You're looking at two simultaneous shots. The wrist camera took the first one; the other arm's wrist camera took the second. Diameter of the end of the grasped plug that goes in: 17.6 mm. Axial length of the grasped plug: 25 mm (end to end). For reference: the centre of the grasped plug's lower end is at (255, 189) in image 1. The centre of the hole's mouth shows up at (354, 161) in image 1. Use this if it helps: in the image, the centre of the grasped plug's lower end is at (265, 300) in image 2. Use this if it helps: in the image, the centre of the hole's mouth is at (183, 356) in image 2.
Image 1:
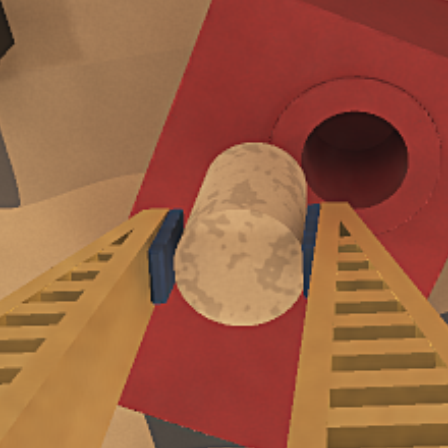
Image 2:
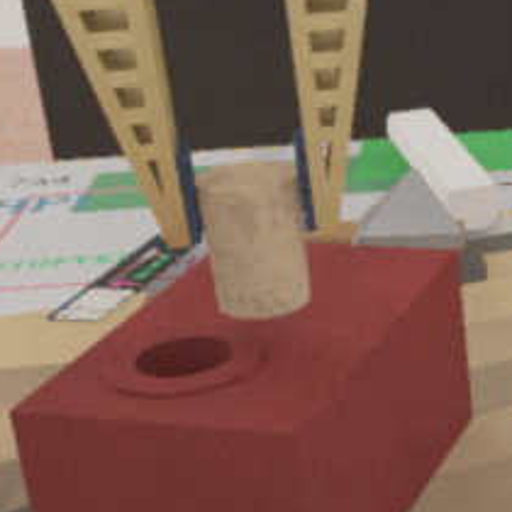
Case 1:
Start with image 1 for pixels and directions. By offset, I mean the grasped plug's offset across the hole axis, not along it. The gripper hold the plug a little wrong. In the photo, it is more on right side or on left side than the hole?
Left side
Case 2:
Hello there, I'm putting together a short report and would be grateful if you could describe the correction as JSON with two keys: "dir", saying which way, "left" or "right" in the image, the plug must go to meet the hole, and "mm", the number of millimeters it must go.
{"dir": "right", "mm": 16}
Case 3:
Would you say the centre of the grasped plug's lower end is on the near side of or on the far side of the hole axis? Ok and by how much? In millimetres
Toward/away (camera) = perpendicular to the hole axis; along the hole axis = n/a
Far side, 2 mm
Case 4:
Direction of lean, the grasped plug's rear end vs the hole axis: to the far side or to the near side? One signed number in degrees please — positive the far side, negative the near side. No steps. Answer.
0.0
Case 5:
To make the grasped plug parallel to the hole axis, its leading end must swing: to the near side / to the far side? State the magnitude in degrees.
0.0 degrees
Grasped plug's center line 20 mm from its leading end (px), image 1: (243, 252)
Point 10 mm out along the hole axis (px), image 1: (355, 187)
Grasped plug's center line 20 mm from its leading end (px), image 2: (250, 199)
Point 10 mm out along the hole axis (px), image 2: (175, 307)
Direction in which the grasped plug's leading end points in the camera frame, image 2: [0.05, 0.91, 0.41]
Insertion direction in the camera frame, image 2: [0.05, 0.91, 0.41]
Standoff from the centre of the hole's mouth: 9 mm
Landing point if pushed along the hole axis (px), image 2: (271, 346)
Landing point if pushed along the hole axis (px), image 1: (260, 164)
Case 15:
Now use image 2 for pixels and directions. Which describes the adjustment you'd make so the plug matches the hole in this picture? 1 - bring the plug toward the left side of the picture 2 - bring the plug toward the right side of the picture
1
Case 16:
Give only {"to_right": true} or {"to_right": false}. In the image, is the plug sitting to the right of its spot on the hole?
{"to_right": true}
